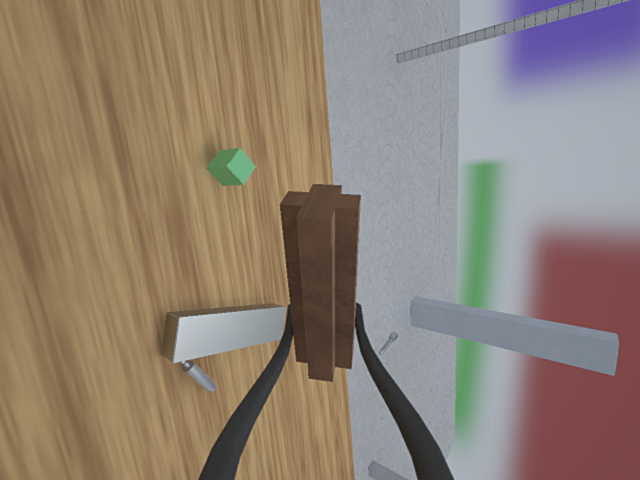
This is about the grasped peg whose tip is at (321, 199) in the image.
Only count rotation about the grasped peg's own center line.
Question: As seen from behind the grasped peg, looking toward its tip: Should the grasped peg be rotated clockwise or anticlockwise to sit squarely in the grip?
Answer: Clockwise

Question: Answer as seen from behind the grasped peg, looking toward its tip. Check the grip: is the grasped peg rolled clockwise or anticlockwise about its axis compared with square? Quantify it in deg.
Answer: Anticlockwise, 10 deg
